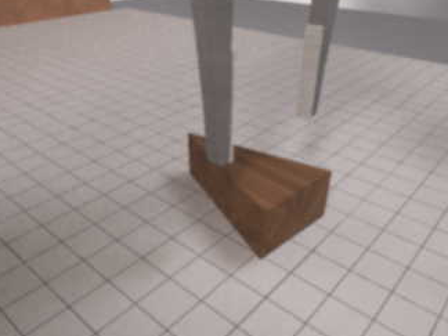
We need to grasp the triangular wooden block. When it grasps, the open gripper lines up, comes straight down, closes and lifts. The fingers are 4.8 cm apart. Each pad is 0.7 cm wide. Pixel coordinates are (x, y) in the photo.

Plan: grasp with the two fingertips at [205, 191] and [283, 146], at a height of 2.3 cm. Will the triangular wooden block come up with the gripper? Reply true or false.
false
